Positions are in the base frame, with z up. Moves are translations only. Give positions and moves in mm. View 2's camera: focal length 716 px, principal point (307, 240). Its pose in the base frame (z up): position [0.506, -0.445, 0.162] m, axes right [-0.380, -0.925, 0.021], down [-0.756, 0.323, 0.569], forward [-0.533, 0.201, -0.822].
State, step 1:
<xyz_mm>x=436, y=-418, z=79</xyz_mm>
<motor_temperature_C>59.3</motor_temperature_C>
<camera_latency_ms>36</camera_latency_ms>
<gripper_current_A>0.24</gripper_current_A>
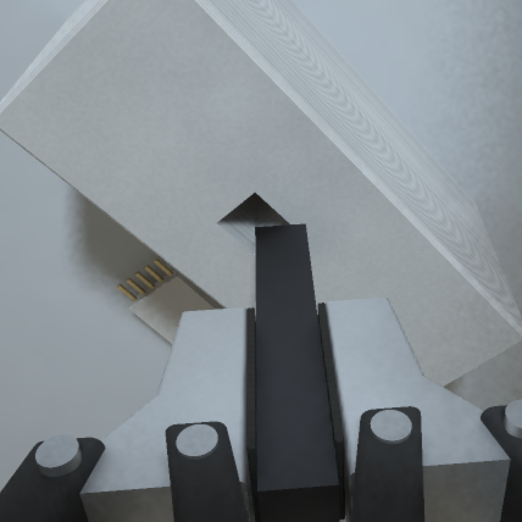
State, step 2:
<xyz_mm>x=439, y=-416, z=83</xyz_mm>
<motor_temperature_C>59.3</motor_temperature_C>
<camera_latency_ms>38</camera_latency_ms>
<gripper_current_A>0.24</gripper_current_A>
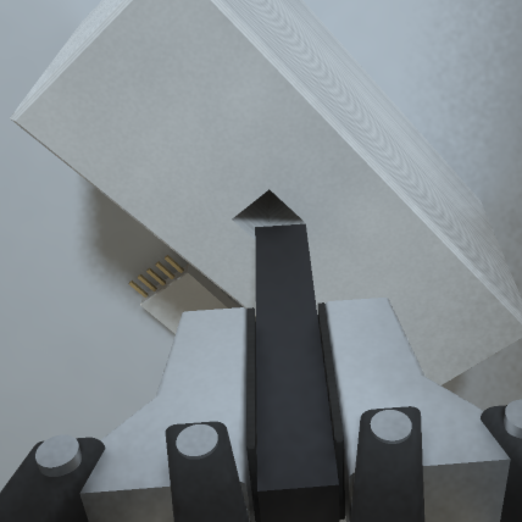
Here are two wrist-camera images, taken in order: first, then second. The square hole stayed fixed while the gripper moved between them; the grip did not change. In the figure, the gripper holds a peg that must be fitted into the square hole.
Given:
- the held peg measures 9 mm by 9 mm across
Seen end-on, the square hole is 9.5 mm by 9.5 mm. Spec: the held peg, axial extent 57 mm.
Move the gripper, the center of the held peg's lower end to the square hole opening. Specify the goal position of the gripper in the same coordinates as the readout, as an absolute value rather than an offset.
x=443, y=-415, z=79

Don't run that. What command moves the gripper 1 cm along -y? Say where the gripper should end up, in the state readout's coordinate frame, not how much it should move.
x=439, y=-426, z=83

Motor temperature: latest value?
59.3 C

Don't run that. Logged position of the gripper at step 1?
x=436, y=-418, z=79

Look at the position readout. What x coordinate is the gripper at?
439 mm
